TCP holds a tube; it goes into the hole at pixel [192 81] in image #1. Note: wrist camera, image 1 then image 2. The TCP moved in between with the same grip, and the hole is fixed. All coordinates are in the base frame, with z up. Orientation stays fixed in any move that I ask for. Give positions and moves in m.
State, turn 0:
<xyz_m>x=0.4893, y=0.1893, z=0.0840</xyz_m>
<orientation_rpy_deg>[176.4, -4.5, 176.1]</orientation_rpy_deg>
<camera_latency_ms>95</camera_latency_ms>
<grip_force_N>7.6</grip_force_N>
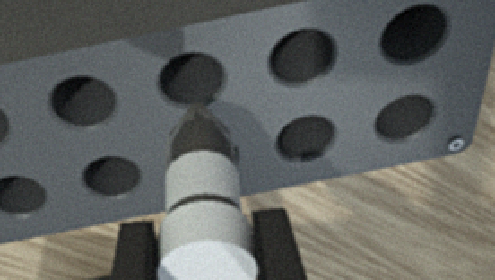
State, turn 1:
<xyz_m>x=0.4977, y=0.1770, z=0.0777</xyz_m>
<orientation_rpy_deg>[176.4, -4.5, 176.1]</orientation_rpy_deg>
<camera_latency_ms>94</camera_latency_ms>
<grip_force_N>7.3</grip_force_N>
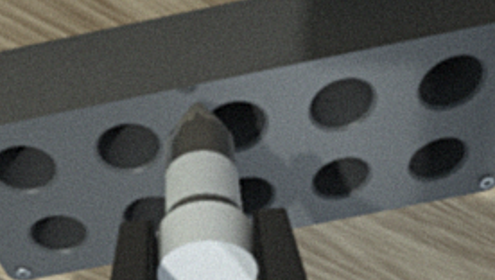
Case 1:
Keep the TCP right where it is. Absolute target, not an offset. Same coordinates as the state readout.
x=0.4977, y=0.1770, z=0.0777

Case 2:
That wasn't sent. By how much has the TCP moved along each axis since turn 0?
x=0.0084, y=-0.0123, z=-0.0063

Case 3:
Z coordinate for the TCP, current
0.0777 m
